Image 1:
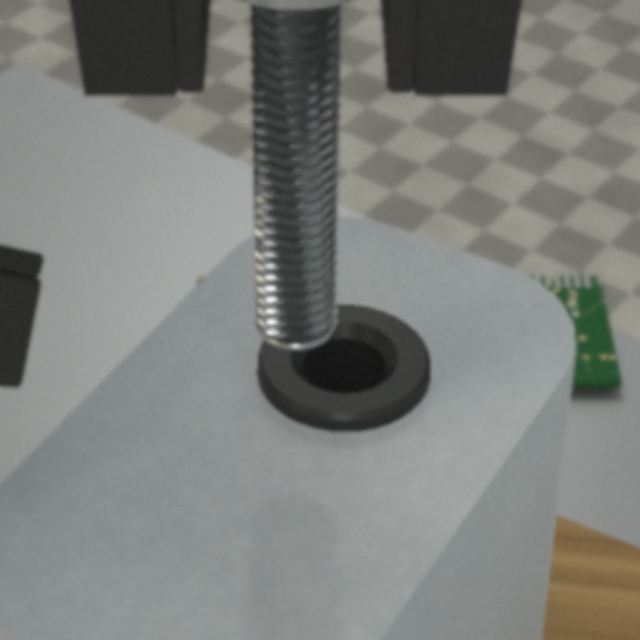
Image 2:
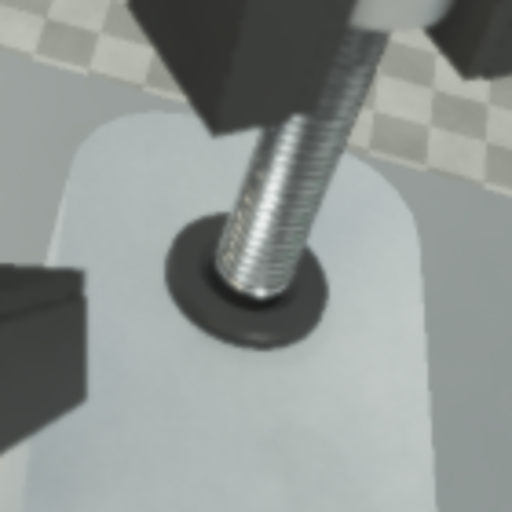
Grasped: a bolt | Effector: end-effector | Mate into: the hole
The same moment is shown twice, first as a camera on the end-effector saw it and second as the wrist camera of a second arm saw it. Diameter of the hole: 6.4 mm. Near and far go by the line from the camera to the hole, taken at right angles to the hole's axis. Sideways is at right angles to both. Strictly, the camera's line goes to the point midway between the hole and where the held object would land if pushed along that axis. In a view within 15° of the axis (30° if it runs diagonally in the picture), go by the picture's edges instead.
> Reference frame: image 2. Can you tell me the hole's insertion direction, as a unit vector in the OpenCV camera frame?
[-0.13, 0.74, 0.66]

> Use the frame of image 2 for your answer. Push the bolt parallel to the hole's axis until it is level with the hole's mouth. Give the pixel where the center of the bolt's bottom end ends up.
(233, 320)

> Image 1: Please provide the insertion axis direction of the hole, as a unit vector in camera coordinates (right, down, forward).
[0.00, 0.81, 0.58]

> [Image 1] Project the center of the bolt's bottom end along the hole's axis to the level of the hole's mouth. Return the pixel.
(295, 392)

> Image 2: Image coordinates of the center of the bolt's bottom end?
(253, 266)

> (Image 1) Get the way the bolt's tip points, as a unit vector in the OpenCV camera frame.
[0.00, 0.81, 0.58]

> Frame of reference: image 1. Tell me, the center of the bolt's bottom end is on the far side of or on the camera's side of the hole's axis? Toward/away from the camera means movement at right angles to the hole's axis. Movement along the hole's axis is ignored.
camera's side

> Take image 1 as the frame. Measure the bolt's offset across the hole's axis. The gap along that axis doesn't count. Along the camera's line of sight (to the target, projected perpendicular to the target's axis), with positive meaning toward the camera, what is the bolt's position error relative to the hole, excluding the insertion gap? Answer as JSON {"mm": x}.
{"mm": 4}

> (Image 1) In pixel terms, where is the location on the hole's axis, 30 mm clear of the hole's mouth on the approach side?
(351, 16)

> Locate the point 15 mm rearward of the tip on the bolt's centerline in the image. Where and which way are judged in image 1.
(295, 154)

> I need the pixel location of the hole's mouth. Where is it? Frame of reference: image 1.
(344, 356)

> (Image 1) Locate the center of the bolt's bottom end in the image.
(295, 324)

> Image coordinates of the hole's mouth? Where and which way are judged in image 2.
(249, 271)

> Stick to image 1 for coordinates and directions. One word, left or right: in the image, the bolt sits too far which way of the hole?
left

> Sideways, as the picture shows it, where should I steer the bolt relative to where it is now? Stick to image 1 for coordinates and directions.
Further right
